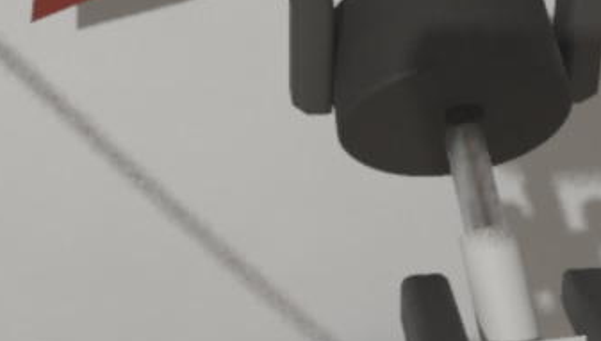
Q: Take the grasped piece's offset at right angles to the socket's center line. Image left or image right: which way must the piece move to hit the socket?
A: Image right
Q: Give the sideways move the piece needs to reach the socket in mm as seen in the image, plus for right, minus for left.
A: +1 mm
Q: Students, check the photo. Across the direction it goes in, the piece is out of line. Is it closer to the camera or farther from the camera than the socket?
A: Closer
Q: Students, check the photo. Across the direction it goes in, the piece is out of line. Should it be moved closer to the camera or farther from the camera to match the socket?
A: Farther
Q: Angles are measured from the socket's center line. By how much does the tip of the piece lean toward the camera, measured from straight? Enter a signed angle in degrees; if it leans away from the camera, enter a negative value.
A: 7°
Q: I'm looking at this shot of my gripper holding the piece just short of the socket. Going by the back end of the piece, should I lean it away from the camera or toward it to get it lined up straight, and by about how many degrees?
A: Toward the camera, 7°
